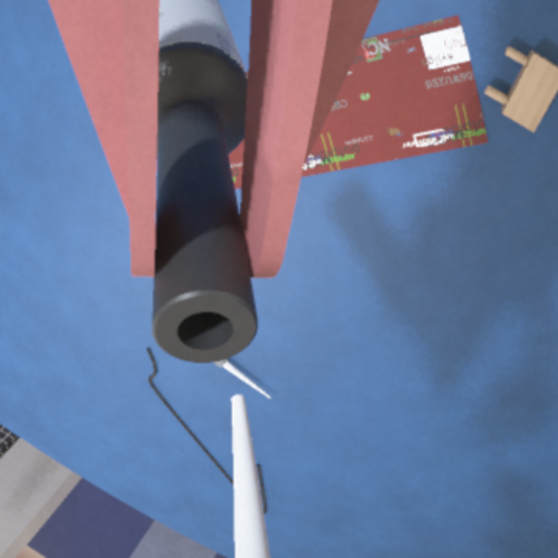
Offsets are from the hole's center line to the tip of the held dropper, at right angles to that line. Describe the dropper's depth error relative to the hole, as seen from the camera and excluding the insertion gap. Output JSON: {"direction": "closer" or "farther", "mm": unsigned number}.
{"direction": "closer", "mm": 4.0}
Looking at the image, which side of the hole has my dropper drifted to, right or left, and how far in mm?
Right, 3.0 mm
